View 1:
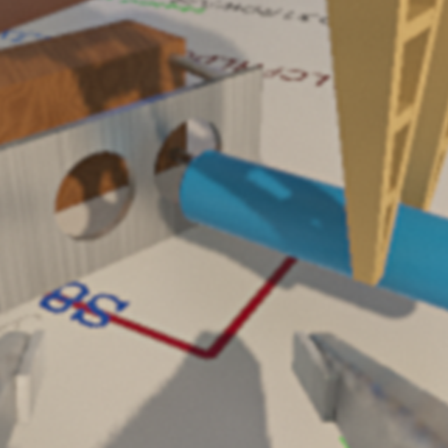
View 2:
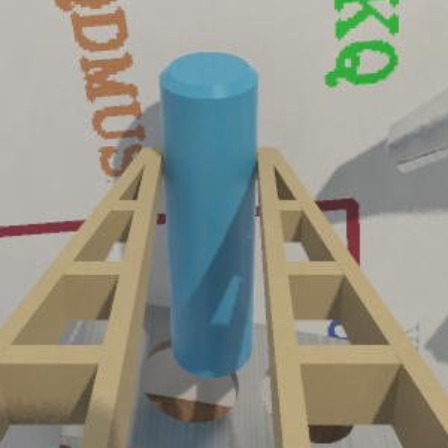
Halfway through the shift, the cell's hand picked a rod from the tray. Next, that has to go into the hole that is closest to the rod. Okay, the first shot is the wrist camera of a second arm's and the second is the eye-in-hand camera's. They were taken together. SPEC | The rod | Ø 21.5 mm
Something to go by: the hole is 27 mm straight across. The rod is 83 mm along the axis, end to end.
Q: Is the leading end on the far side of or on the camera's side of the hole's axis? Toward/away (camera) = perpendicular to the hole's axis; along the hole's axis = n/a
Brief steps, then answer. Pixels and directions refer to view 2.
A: View 2: leading end at x=212, y=349, hole at x=190, y=377
View 1: leading end at x=197, y=183, hole at x=189, y=161
Let g be the gap along the axis, d the offset away from view 2's camera, and s the offset to the right in view 2
s ≈ 3.5 mm
In view 2 it looks 8.2 mm out along the axis: 0.67 g + 0.74 d - 0.01 s = 8.2
In view 1 it looks 4.7 mm across the axis (down is positive): 0.9 d + 0.44 s = 4.7
Solving: g = 8.4 mm, d = 3.5 mm
So: Far side
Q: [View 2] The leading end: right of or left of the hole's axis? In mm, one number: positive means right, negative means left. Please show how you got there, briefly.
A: Leading end at x=212, y=349, hole at x=190, y=377
Gap along the axis ≈ 8.4 mm
Pushed straight in, it lands at x=205, y=372
Its miss has a component of 12.9 px right
Scale that way ≈ 3.71 px/mm
Offset = 12.9 / 3.71 = 3.5 mm
So: 3.5
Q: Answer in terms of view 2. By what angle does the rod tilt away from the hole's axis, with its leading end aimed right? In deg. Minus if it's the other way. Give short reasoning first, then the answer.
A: Leading end at x=212, y=349
50 mm back along its center line: x=210, y=194
If it were straight, that would be at x=259, y=198
The difference has a component of 48.1 px left
At about 4.23 px/mm, that's 48.1 / 4.23 = 11.4 mm
Its rear end leans asin(11.4 / 50) = 13° that way, so its leading end points right
So: 13
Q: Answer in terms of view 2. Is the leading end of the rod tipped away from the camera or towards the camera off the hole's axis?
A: Away
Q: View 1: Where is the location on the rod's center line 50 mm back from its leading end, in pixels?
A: x=356, y=234
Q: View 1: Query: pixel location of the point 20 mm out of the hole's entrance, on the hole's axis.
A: x=234, y=185
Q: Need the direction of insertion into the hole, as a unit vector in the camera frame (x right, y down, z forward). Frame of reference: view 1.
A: [-0.63, -0.39, 0.67]
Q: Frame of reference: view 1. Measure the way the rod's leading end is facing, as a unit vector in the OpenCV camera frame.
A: [-0.80, -0.29, 0.53]
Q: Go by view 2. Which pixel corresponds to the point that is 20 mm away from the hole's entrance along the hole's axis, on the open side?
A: x=206, y=323
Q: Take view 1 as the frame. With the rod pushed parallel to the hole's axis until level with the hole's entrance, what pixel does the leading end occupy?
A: x=178, y=173
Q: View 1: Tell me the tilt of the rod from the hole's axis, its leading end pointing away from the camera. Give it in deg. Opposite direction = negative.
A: -10
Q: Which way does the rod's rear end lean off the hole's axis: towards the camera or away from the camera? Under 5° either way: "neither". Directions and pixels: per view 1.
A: Away
